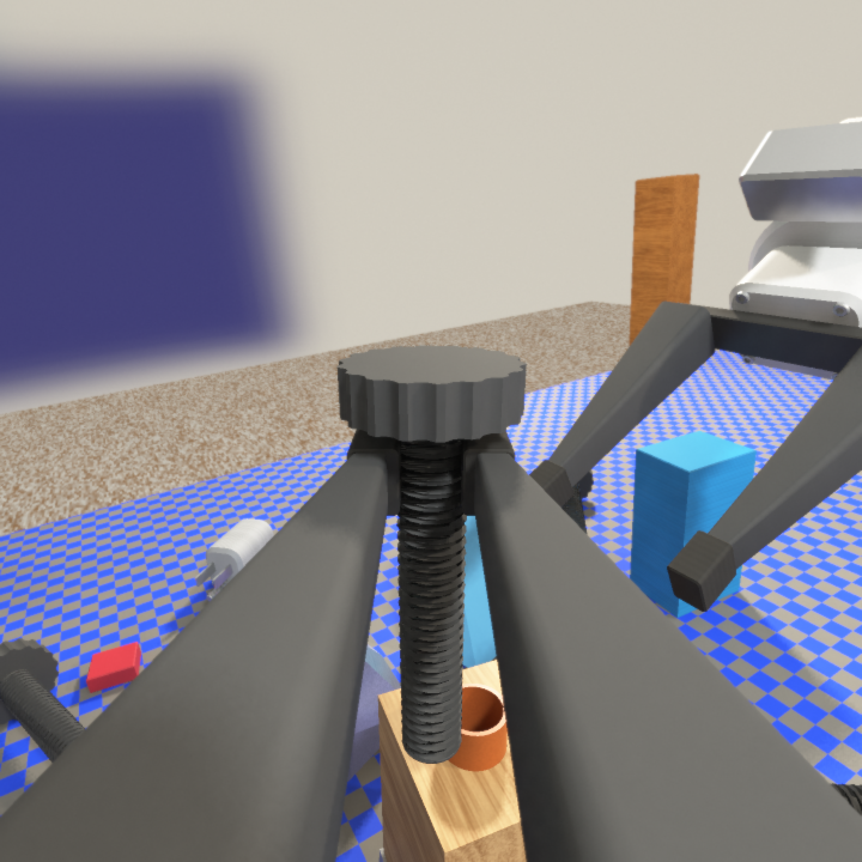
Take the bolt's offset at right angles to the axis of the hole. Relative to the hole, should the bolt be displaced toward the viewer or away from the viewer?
Away from the viewer

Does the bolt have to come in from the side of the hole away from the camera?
No

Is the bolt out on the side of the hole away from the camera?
No

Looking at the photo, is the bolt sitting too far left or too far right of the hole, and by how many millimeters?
Too far left, 11.5 mm

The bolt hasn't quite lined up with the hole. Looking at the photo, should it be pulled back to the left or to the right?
It should be pulled back to the right.

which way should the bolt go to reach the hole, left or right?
right
